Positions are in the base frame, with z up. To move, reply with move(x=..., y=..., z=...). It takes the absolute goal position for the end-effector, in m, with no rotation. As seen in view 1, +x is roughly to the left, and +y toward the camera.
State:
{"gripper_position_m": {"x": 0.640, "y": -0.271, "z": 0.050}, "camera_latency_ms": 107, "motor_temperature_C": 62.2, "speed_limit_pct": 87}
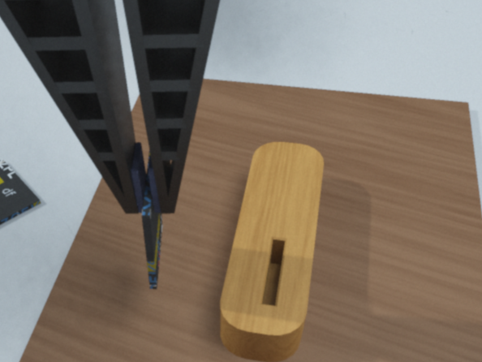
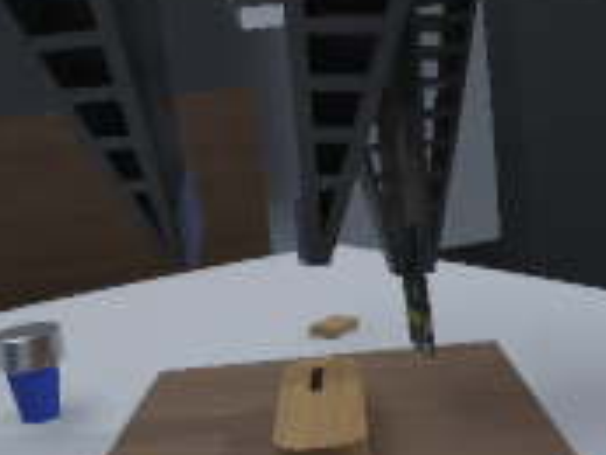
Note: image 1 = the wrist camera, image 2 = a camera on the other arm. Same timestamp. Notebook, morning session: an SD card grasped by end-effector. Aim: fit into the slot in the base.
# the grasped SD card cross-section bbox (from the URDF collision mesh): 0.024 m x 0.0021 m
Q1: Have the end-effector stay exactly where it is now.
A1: move(x=0.640, y=-0.271, z=0.050)

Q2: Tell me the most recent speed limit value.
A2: 87%

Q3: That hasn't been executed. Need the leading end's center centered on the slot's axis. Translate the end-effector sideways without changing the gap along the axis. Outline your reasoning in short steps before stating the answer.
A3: Now at {"x": 0.640, "y": -0.271, "z": 0.050}
Move by {"x": -0.036, "y": 0.003, "z": 0.000}
x: 0.640 - 0.036 = 0.604
y: -0.271 + 0.003 = -0.268
z: 0.050 + 0.000 = 0.050
=> move(x=0.604, y=-0.268, z=0.050)
